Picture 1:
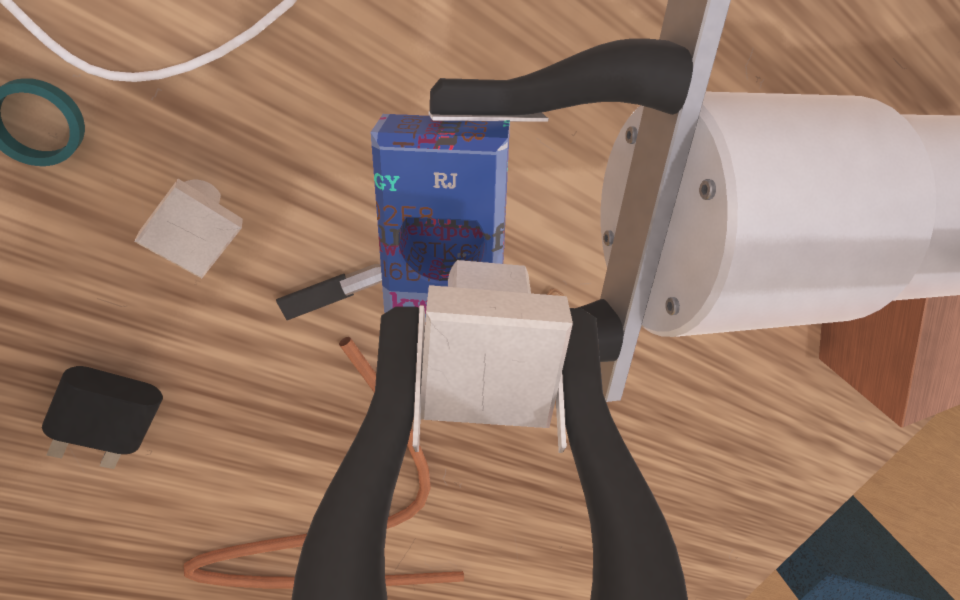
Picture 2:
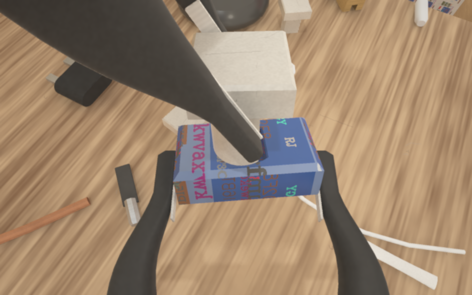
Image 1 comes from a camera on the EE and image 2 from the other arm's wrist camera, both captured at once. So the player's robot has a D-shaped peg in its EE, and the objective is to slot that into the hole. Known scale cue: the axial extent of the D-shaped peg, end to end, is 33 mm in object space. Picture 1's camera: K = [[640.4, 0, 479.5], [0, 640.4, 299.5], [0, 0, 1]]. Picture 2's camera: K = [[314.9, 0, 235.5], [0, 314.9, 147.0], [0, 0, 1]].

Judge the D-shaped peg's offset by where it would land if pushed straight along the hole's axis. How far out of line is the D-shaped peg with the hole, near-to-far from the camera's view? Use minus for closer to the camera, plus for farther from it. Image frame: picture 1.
+1.0 mm
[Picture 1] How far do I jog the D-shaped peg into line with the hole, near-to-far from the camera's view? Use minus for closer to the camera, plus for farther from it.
-1.0 mm
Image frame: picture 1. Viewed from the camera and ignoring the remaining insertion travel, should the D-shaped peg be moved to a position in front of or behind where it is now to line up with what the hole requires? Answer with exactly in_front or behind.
in_front
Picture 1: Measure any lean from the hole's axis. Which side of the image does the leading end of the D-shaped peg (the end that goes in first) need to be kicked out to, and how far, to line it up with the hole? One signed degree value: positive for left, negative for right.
-4.9°
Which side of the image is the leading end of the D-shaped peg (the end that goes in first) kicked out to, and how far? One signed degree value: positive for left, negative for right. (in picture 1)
4.9°
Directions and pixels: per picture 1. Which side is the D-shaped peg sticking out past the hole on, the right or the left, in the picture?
right
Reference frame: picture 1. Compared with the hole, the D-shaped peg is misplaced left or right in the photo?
Right
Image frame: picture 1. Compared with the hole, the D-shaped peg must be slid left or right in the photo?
Left
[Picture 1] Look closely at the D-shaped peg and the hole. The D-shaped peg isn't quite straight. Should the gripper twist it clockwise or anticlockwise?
anticlockwise
